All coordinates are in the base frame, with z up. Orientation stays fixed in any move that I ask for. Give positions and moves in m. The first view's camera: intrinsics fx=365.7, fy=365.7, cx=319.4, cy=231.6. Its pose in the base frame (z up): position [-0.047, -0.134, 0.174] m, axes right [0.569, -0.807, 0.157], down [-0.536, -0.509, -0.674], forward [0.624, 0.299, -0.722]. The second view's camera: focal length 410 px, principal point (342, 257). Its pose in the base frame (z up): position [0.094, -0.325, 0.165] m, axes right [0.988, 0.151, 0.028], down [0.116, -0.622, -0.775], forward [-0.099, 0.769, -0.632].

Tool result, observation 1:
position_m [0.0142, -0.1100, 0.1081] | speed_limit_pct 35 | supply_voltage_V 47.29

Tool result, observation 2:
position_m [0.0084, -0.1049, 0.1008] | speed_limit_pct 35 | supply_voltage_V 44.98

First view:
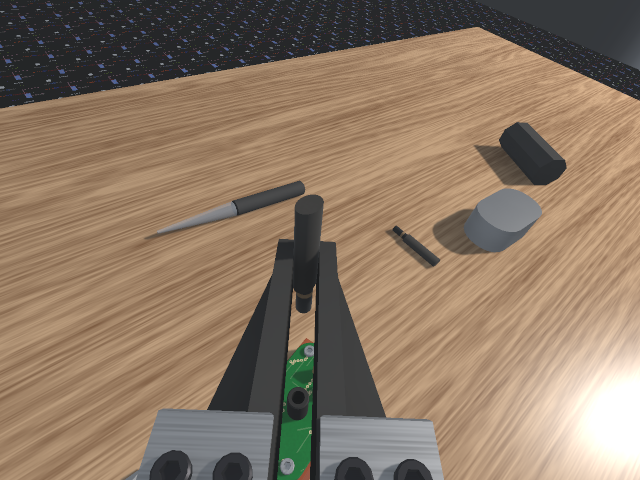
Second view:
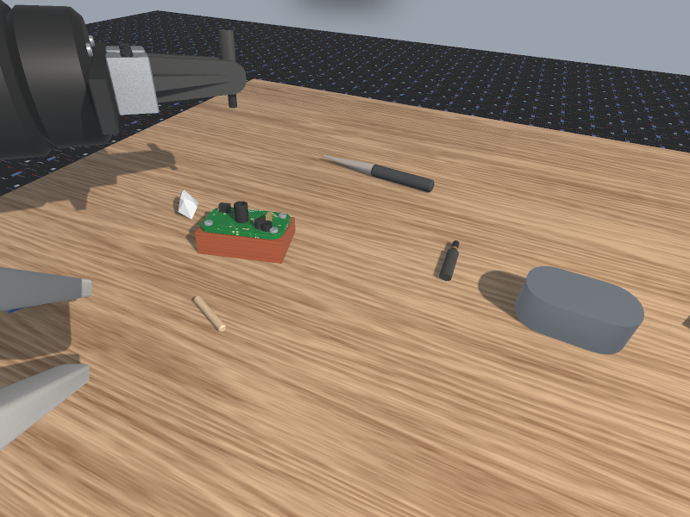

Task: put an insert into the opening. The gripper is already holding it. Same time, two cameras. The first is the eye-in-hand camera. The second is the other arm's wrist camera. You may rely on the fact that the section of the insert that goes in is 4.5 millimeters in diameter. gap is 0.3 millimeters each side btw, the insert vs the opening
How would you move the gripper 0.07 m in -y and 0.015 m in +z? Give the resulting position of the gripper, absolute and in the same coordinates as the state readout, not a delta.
[0.0084, -0.1749, 0.1158]
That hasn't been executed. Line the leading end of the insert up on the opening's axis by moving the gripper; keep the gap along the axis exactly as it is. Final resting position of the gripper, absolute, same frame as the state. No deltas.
[0.0075, -0.1055, 0.1009]
